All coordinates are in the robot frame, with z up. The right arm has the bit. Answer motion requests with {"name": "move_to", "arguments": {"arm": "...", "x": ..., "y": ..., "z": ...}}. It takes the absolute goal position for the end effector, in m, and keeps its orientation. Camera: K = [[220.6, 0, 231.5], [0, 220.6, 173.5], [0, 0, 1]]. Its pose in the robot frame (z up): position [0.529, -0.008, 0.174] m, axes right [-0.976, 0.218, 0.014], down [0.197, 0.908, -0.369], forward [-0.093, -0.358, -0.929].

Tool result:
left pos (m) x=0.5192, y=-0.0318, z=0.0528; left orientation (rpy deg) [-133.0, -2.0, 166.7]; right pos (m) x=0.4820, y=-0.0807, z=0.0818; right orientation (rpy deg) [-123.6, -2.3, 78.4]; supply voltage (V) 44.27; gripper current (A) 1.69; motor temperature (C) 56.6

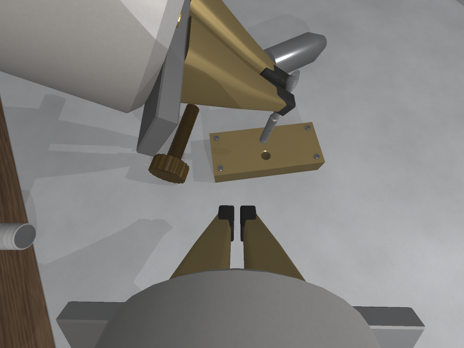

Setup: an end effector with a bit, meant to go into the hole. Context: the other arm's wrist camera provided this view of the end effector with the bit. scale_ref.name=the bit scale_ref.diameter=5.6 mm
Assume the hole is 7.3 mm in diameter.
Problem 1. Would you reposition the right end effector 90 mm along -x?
{"name": "move_to", "arguments": {"arm": "right", "x": 0.3920, "y": -0.0807, "z": 0.0818}}

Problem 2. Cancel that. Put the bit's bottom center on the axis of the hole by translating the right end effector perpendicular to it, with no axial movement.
{"name": "move_to", "arguments": {"arm": "right", "x": 0.4768, "y": -0.0791, "z": 0.0818}}

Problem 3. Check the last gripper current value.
1.69 A
